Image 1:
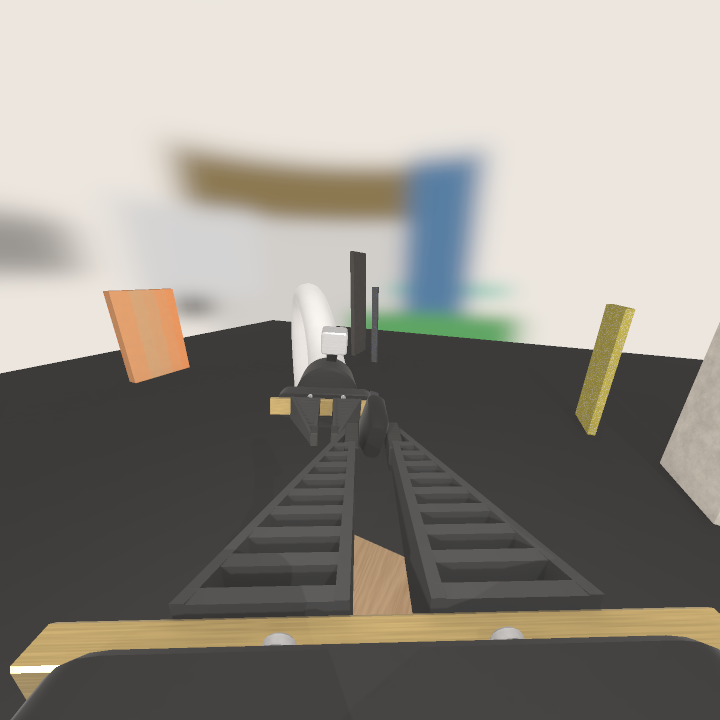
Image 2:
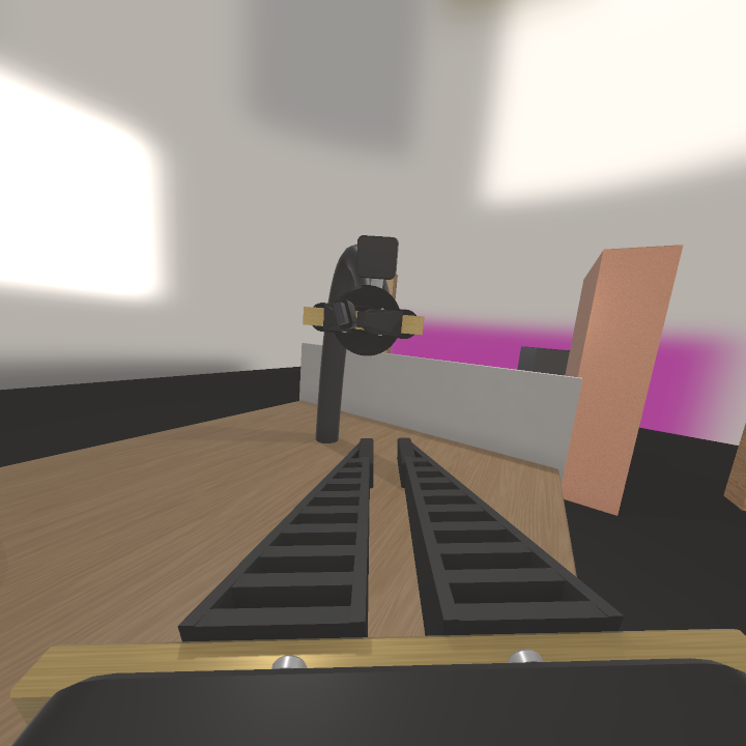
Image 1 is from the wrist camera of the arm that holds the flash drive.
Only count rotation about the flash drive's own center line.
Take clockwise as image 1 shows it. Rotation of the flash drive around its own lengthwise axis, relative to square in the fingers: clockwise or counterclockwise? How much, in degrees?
Clockwise, 18.2°
